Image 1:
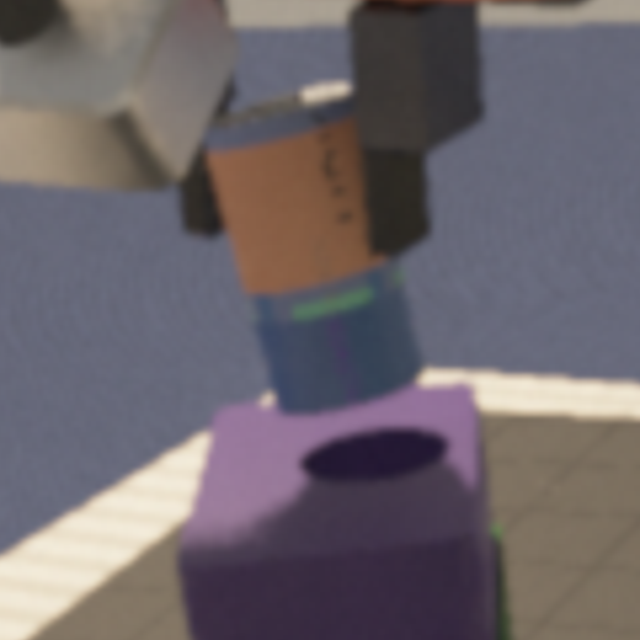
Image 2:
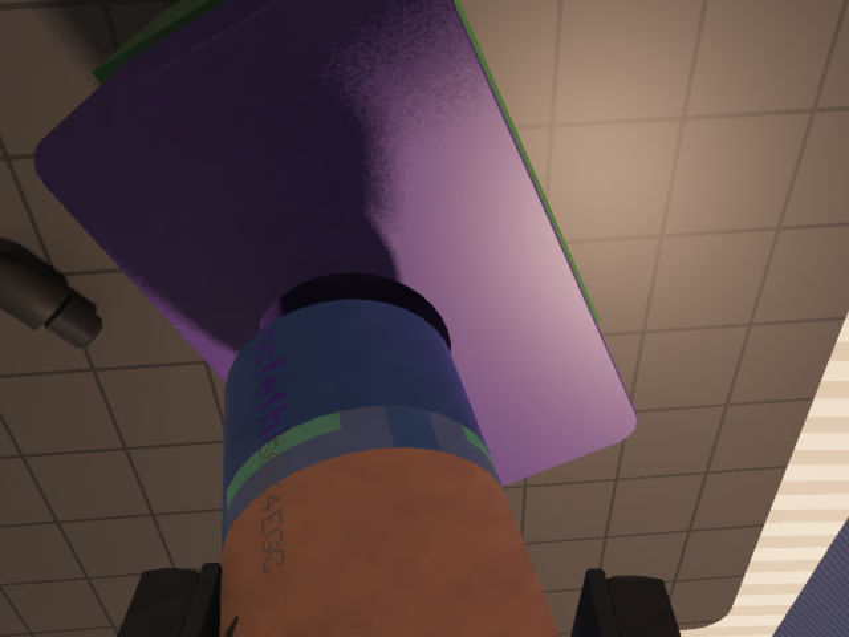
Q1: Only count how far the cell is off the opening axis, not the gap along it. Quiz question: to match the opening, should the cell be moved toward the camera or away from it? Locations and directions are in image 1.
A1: Away from it
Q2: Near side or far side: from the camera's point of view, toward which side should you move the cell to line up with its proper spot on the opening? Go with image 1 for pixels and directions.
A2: Far side
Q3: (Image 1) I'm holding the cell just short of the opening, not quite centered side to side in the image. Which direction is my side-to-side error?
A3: Leftward.
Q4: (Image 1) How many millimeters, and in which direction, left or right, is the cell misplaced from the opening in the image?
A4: 3.0 mm, left
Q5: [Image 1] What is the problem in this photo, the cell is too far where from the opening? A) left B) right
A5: A
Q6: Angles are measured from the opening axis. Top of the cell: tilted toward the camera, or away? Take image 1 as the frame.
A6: Away
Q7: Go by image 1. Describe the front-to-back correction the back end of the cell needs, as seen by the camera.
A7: Leaning toward the camera
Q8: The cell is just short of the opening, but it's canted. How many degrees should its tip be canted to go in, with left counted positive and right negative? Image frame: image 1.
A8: +6°
